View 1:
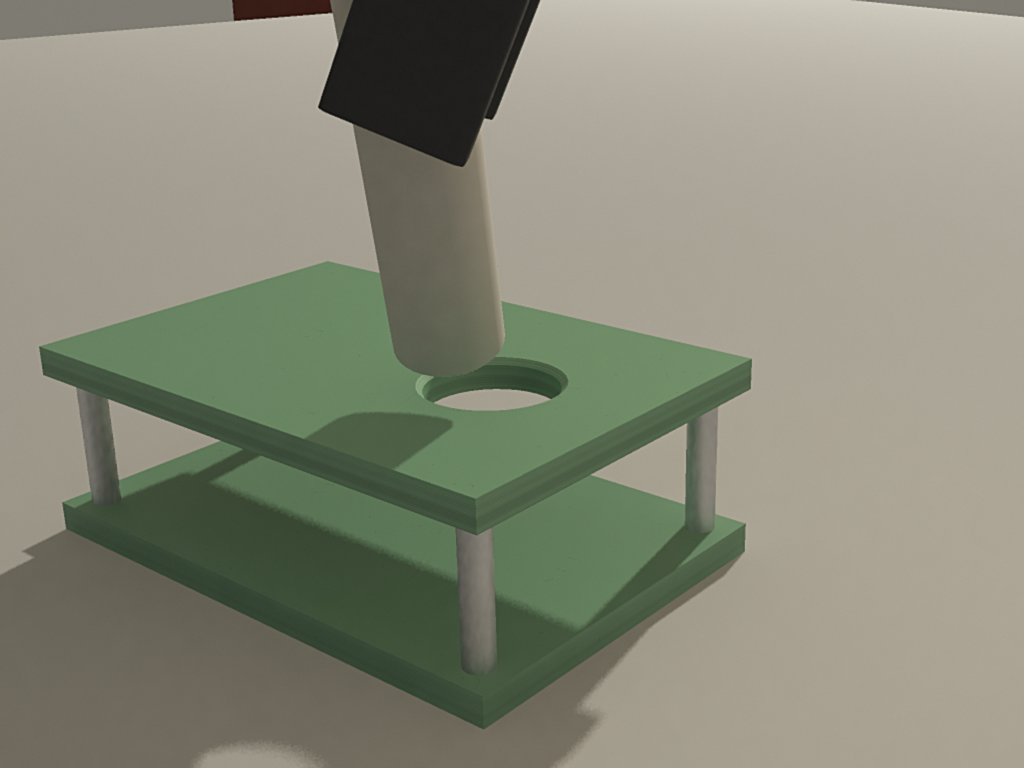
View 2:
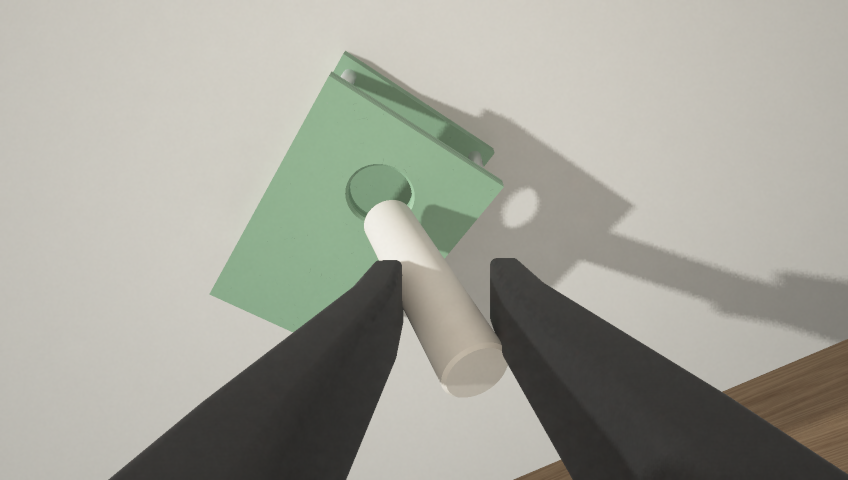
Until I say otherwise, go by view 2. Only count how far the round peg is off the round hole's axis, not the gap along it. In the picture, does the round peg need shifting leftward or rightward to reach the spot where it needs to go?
It needs shifting leftward.
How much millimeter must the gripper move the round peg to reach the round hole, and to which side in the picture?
4.0 mm to the left
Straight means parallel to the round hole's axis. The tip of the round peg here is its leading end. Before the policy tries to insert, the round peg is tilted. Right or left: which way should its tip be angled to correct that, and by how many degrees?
Right, 20 degrees
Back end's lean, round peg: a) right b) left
a
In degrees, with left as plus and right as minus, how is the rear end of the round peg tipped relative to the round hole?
-20°
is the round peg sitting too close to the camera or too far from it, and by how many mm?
too far from the camera, 5.2 mm
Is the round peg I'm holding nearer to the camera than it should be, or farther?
It's farther than it should be.
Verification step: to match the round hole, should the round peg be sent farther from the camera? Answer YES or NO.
NO
